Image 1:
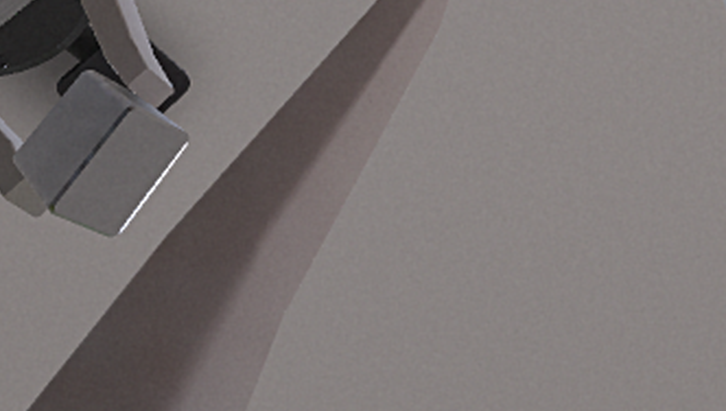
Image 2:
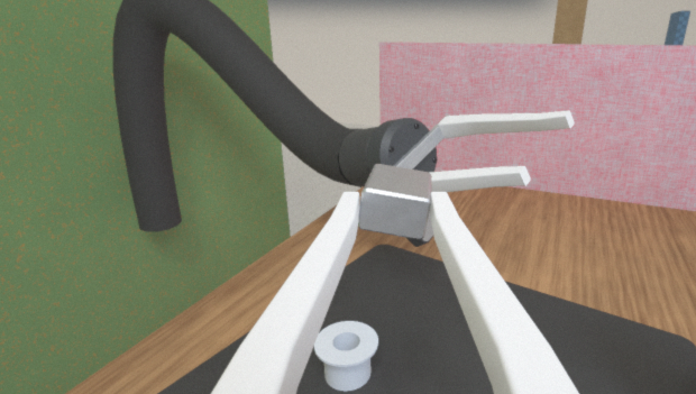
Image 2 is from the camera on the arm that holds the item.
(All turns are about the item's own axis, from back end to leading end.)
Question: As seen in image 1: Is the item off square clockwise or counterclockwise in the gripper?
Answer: Counterclockwise
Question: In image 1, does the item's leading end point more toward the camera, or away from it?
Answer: Toward
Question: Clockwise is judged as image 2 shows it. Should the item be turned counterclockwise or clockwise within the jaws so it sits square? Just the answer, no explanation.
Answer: Counterclockwise
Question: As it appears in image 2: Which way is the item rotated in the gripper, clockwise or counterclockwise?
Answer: Clockwise
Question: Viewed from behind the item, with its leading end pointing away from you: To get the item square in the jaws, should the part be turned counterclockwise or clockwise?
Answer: Counterclockwise
